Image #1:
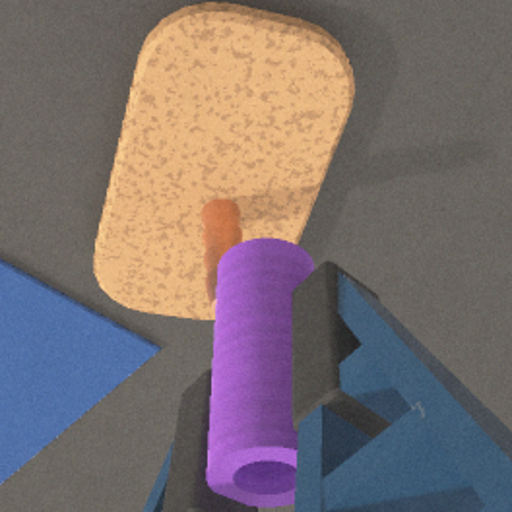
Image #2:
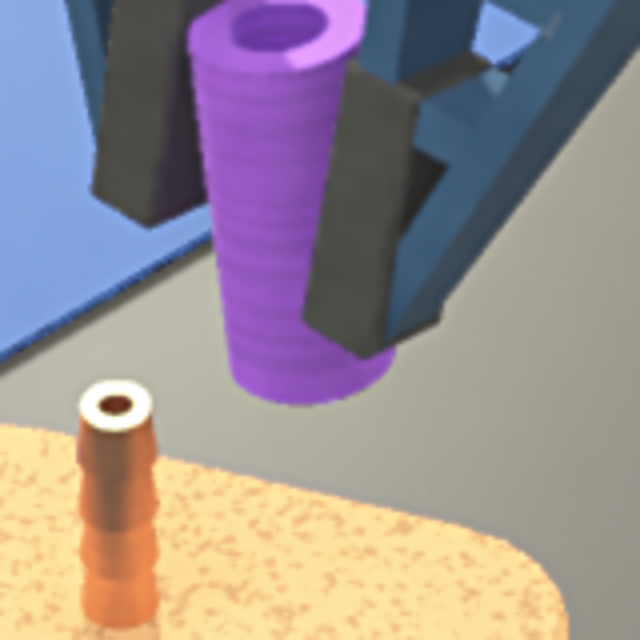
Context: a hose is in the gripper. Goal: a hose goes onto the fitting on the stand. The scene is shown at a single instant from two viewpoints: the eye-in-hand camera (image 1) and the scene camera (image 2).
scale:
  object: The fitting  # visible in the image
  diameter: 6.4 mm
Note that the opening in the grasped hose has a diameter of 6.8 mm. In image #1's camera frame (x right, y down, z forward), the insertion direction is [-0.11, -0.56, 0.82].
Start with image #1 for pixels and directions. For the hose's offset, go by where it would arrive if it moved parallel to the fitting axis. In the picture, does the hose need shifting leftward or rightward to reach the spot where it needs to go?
It needs shifting leftward.

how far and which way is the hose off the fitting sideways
5.4 mm right

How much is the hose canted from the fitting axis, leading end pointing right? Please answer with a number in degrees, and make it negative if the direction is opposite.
+6.1

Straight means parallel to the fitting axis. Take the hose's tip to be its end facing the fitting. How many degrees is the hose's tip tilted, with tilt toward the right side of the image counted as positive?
6.1°

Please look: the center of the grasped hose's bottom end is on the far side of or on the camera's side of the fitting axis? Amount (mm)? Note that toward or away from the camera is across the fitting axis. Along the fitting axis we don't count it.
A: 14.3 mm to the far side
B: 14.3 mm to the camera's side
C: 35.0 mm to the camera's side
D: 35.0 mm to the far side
B

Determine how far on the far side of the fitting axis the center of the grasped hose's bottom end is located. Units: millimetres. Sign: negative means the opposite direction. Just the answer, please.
-14.3

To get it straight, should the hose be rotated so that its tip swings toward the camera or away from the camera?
Away from the camera

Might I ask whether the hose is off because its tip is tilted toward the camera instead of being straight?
Yes
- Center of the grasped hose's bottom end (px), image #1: [266, 269]
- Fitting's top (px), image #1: [228, 306]
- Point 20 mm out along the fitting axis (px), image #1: [239, 425]
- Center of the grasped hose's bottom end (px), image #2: [312, 359]
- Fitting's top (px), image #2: [115, 405]
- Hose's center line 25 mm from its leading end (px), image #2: [280, 50]
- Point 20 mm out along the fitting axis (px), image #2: [110, 191]
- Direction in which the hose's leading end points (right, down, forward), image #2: [0.17, 0.74, 0.65]
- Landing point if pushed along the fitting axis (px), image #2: [309, 450]
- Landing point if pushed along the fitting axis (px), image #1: [259, 223]

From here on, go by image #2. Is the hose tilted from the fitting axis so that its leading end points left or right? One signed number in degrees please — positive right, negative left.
+6.2

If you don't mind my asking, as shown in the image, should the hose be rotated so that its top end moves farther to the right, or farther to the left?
Its top end should move 6.2° farther to the right.

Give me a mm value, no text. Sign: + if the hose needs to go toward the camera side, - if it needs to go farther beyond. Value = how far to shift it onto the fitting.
-5.2

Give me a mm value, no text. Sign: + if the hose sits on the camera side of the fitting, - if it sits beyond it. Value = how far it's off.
5.2
